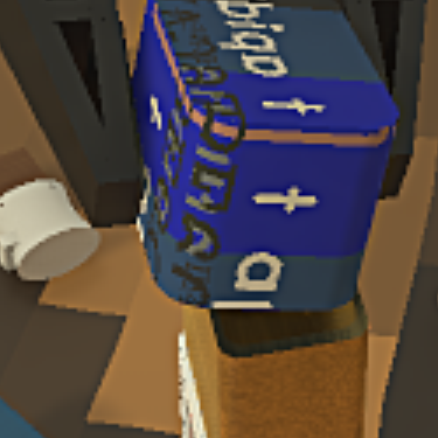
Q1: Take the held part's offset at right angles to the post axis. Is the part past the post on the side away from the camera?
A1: No

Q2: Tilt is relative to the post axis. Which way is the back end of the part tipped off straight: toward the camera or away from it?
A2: The back end is tipped away from the camera.

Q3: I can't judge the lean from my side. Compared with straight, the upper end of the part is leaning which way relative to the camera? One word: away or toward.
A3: away

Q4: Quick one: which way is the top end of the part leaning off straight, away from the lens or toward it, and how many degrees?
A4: Away from the lens, 13°

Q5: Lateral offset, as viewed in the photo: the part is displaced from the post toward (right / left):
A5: Left

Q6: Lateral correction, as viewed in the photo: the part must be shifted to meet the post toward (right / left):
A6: Right

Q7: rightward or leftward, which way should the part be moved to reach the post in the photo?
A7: rightward

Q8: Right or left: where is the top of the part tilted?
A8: right

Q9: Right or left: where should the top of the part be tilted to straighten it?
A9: left
